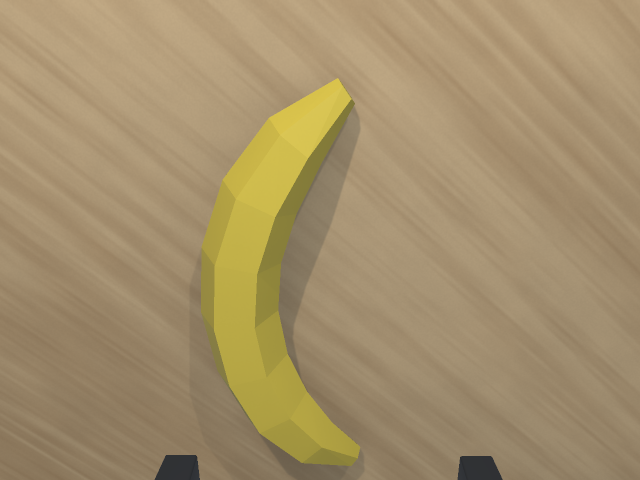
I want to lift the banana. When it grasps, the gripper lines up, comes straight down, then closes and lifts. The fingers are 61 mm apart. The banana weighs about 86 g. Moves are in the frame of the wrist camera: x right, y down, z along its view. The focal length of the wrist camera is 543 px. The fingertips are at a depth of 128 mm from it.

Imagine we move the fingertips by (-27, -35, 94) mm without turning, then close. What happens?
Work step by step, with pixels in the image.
Open fingertips: (185, 290) and (334, 290)
Their height above the table: 8 mm
Way in: clear.
The fingers overlap it by 19 mm from their tips.
Width at the pads: 31 mm
Once gripped, the pads press on it about 5° from head-on.
Weight: about 86 g
Center of mass: (266, 309), 11 mm horizontally from the middle of where it's gripped
The pads can hold that.
Answer: It's held firmly, and lifts cleanly.
